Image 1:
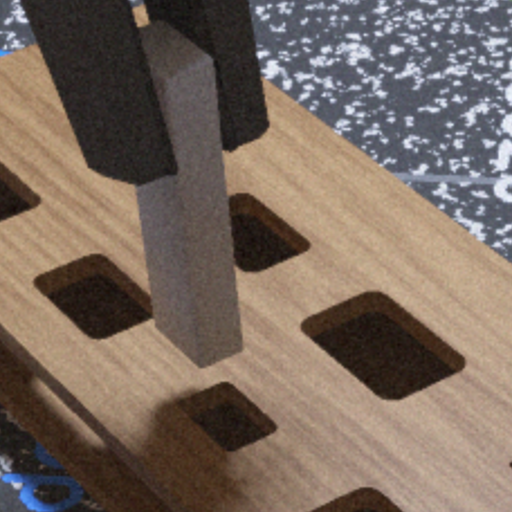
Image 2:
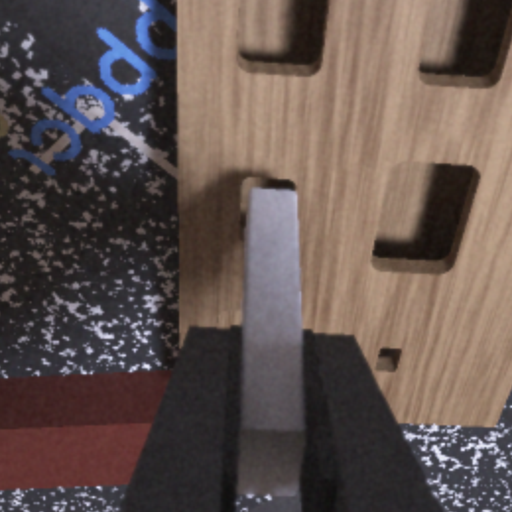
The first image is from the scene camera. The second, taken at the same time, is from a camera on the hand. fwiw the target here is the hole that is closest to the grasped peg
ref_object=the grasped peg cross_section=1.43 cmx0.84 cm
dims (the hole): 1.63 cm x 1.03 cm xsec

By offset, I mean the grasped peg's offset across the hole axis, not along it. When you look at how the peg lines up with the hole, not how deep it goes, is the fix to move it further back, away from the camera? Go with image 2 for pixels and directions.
Yes
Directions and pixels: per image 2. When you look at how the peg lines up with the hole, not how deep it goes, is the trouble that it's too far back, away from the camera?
No
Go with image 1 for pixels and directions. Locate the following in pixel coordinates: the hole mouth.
[227, 416]
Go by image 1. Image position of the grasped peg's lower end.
[199, 337]
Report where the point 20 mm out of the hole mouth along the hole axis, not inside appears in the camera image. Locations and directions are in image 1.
[215, 313]
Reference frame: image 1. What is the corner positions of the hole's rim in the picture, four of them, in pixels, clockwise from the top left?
[173, 403], [227, 378], [282, 429], [228, 454]
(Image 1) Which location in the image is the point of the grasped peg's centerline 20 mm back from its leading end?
[185, 229]
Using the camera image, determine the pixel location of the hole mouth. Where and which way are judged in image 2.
[266, 212]
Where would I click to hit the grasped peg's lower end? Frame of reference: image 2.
[269, 221]
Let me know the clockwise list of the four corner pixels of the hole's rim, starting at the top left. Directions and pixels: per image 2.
[242, 176], [296, 179], [289, 245], [238, 242]
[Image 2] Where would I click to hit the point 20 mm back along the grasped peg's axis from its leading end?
[269, 301]
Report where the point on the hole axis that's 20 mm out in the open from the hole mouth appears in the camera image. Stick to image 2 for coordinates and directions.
[265, 282]
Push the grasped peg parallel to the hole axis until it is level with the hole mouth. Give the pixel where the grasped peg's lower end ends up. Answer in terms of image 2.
[270, 184]
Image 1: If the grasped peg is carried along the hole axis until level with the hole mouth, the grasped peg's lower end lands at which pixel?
[206, 394]
